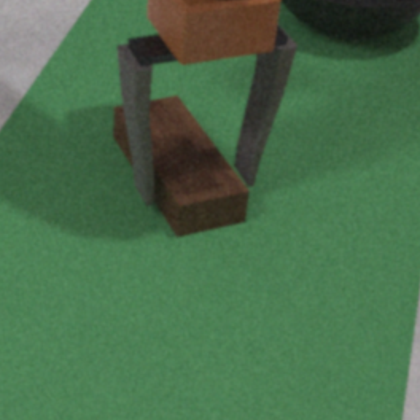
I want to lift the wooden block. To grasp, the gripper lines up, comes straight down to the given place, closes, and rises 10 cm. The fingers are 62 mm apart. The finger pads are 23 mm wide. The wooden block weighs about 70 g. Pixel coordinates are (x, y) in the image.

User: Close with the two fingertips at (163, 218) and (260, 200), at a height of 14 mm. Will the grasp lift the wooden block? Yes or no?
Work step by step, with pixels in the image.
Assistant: Way in: clear.
The fingers overlap it by 11 mm from their tips.
Width at the pads: 44 mm
Once gripped, the pads press on it head-on.
Weight: about 70 g
Center of mass: (177, 162), 49 mm horizontally from the middle of where it's gripped
The pads can hold that.
Answer: Yes
